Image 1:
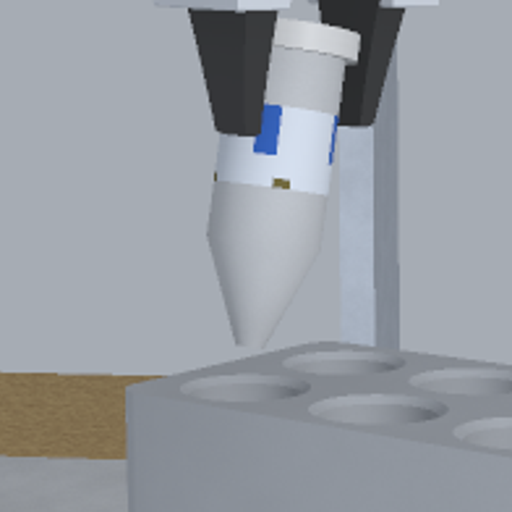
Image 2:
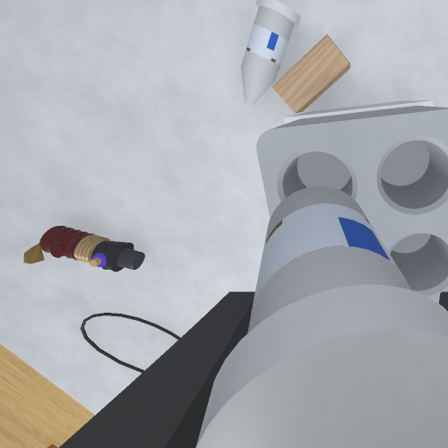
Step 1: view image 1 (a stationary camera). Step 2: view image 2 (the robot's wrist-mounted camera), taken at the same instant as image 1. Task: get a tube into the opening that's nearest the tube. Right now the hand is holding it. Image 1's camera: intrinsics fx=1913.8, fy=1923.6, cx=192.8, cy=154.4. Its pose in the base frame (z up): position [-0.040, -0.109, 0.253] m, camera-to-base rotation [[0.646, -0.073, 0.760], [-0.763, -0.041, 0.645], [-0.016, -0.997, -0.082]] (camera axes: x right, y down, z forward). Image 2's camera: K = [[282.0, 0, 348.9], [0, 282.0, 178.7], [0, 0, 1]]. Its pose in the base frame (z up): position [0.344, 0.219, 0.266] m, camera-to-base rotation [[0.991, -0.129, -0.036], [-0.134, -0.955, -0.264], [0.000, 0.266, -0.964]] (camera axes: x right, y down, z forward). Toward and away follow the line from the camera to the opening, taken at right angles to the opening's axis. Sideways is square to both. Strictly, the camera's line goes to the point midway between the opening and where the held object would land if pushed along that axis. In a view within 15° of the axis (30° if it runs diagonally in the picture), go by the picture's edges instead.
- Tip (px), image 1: (249, 346)
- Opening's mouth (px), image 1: (245, 387)
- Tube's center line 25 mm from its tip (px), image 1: (263, 245)
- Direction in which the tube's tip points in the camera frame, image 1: [-0.13, 0.99, -0.04]
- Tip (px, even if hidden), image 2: (312, 202)
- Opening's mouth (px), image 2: (317, 187)
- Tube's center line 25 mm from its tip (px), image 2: (318, 232)
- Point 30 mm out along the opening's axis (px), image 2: (306, 216)
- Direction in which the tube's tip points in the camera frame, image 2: [-0.19, -0.27, 0.94]
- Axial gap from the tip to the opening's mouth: 11 mm
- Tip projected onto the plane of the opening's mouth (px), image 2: (315, 193)
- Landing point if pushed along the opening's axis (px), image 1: (250, 389)
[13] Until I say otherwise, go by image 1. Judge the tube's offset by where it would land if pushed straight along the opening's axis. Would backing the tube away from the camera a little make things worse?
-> No
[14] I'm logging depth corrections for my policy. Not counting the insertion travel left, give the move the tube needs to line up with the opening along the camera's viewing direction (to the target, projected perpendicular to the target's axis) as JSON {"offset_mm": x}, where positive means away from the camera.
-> {"offset_mm": 2}
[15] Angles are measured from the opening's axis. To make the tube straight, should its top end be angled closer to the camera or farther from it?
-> It should be angled closer to the camera.
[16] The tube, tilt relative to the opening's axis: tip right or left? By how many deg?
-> 8° left
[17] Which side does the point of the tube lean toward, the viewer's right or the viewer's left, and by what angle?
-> The viewer's left, 8°
